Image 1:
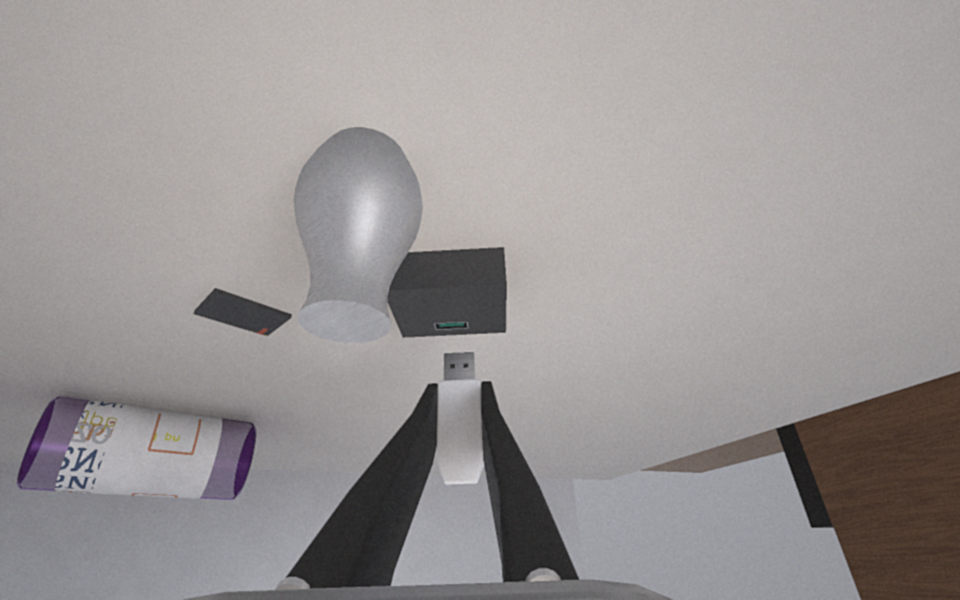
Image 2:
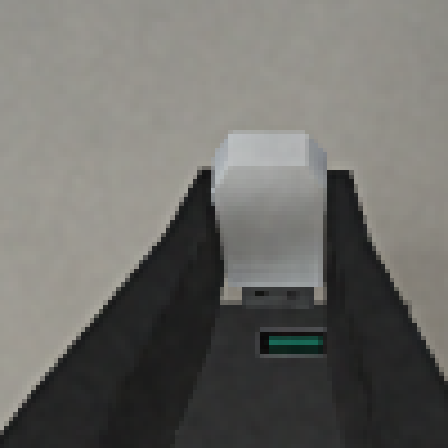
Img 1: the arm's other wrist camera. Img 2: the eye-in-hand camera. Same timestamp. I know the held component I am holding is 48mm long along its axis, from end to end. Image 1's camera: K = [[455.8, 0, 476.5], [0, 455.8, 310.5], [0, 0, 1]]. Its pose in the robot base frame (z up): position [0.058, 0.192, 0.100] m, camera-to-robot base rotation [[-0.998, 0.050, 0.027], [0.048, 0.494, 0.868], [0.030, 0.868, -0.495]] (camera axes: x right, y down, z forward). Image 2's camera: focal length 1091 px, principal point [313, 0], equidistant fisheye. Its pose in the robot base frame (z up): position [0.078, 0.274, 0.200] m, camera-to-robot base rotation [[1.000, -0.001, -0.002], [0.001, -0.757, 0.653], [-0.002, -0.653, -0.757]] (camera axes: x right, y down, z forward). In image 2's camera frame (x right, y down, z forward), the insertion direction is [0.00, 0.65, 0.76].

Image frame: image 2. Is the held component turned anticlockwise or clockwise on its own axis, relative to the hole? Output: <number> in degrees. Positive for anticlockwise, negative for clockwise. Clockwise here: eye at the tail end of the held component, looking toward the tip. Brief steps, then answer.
Across its tip, its midline runs from [243, 296] to [312, 297]
Matched to the hole, that would run from [243, 296] to [312, 296]
So it's rolled about 1° clockwise
=> -1
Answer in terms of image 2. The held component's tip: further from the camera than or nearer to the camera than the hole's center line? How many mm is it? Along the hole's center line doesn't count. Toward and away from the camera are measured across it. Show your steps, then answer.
Image 2: tip at [278, 296], hole at [294, 344]
Image 1: tip at [459, 354], hole at [451, 325]
Let g be the gap along the axis, d the offset away from image 2's camera, and s the offset to the right in image 2
s ≈ -2.4 mm
In image 2 it looks 8.4 mm out along the axis: 0.39 g + 0.92 d + 0.01 s = 8.4
In image 1 it looks 11.3 mm out along the axis: 0.88 g + 0.46 d + 0.08 s = 11.3
Solving: g = 10.6 mm, d = 4.7 mm
=> 4.7 mm further
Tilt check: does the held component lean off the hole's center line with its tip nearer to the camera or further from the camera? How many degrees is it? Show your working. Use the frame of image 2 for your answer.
If it were straight, the held component would be seen about 25° from end-on
It's seen about 25° from end-on
Its tail end leans 25 - 25 = 0°
=> 0 degrees
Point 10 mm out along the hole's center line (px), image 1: [451, 348]
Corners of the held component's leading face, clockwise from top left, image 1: [443, 352], [474, 351], [475, 356], [444, 357]
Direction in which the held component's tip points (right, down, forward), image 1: [-0.03, -0.87, 0.50]
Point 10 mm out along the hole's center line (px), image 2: [293, 321]
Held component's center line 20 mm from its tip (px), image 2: [274, 243]
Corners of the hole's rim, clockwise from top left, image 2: [260, 331], [329, 331], [329, 356], [259, 356]
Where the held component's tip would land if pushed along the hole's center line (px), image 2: [279, 320]
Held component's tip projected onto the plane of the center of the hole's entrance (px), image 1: [459, 330]
